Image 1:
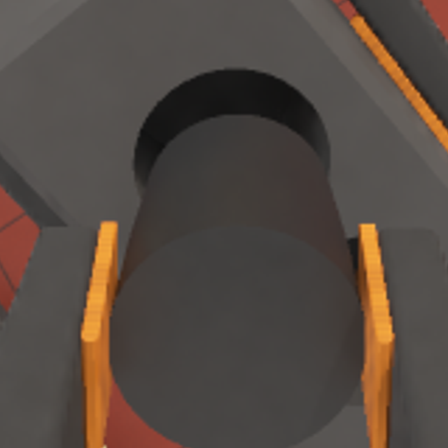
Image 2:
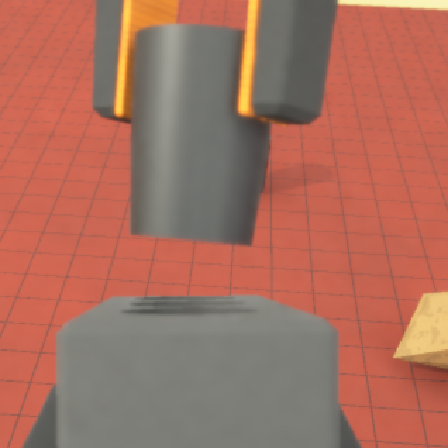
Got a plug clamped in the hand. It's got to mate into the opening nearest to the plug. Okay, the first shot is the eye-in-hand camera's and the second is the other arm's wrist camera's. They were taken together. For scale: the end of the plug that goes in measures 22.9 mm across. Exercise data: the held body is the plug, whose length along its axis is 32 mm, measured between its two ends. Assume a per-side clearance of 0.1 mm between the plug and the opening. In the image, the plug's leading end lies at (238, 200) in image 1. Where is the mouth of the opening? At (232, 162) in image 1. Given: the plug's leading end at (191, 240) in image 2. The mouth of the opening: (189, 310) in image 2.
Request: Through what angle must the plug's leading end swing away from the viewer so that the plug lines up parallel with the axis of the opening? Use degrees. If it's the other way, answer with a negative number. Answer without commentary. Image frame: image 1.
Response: 1
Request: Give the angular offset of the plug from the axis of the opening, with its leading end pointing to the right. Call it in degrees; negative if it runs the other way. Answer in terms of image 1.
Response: 6
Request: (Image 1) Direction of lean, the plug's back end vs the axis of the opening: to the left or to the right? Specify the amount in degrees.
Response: 6 deg left
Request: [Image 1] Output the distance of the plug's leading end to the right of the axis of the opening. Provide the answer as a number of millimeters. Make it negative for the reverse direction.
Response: -0.4
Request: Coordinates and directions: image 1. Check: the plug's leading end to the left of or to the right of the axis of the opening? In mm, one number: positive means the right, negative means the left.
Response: -0.4
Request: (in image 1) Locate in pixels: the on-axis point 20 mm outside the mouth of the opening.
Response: (249, 230)
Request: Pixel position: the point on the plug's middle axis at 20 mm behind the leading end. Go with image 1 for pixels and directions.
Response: (237, 283)
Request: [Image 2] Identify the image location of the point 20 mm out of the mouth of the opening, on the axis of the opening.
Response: (188, 190)
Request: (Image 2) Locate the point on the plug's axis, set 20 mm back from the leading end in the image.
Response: (202, 118)
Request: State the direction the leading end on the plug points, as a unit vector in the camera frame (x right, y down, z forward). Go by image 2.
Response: [-0.09, 0.99, 0.07]
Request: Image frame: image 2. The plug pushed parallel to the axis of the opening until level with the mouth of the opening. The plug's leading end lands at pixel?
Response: (191, 310)
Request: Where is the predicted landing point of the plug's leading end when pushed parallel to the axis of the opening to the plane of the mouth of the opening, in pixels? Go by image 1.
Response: (228, 161)
